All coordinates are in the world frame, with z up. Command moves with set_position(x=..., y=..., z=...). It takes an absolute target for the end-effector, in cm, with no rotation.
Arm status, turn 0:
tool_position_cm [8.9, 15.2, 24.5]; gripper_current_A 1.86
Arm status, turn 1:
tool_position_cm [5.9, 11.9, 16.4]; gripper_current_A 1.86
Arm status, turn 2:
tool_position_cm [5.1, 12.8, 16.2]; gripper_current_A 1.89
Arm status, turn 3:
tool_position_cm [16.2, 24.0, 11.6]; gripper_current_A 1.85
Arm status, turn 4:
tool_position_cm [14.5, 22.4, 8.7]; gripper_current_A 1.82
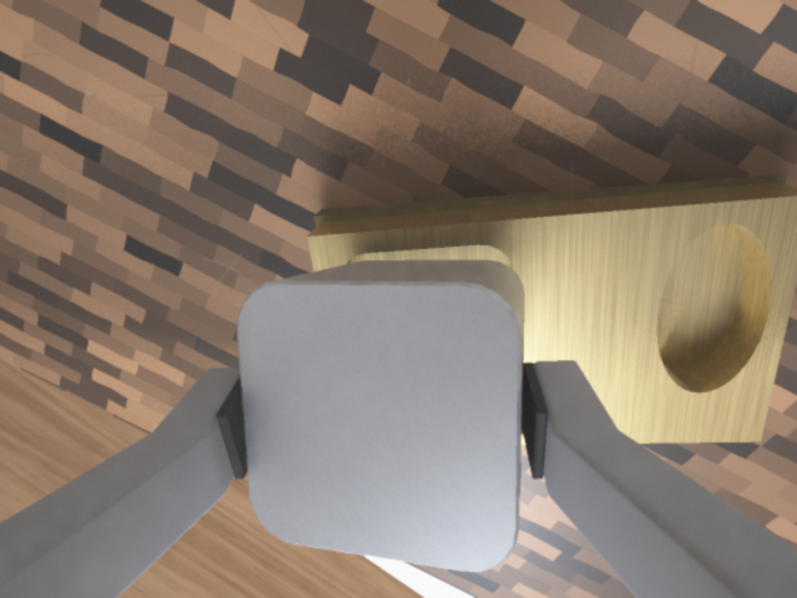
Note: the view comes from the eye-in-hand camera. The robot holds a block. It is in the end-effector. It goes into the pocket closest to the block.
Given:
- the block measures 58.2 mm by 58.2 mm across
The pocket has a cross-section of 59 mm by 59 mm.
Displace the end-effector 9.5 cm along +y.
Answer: set_position(x=14.5, y=31.9, z=8.7)
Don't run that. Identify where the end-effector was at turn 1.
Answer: [5.9, 11.9, 16.4]
